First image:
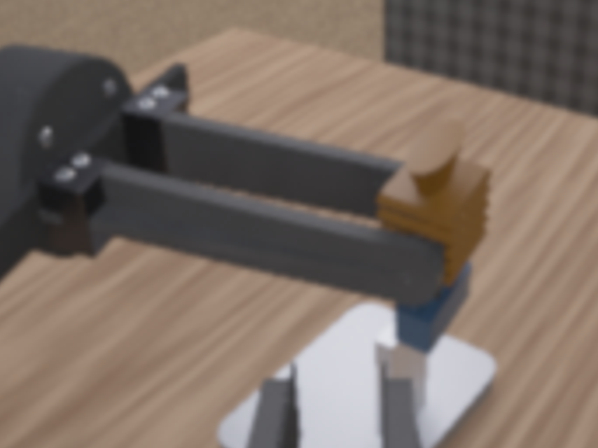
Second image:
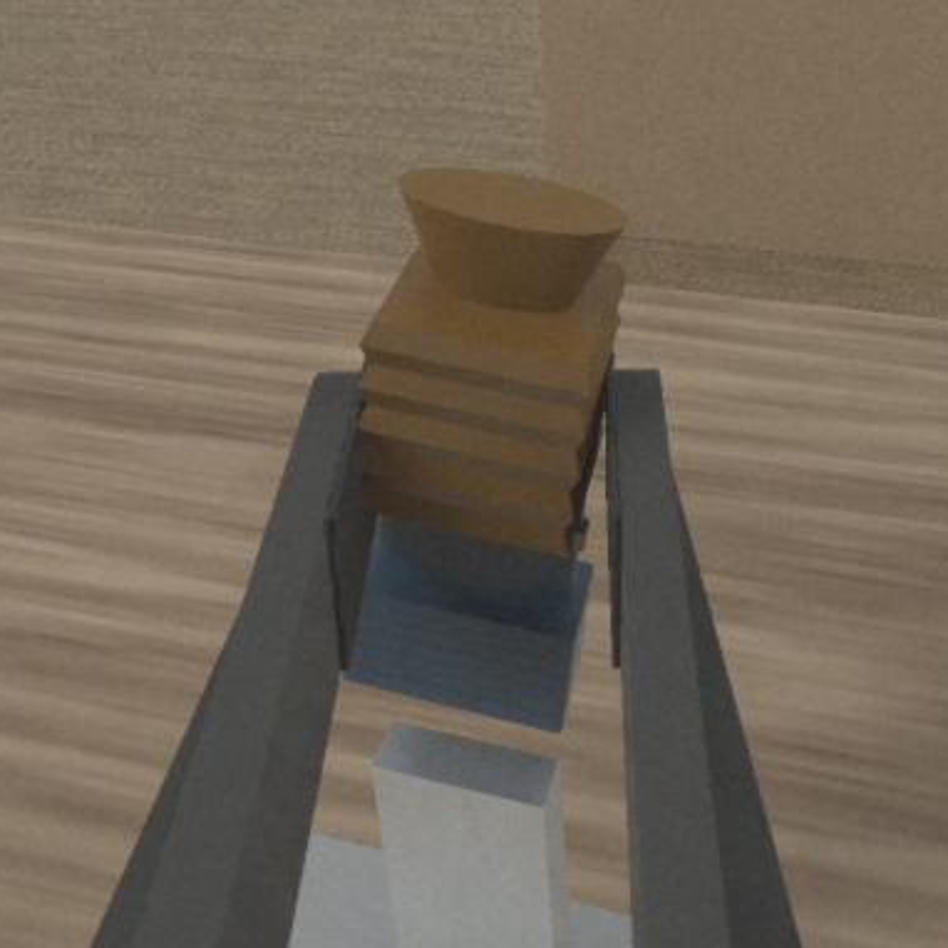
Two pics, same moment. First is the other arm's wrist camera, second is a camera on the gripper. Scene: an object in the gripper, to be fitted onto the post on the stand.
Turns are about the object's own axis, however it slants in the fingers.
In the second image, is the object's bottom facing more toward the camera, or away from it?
away

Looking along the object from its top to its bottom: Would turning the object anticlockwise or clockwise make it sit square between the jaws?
anticlockwise

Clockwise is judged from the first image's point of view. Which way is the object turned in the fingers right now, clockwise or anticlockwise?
clockwise

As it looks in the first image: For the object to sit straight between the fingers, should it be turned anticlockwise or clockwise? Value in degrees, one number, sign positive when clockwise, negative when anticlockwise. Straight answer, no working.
-11.6
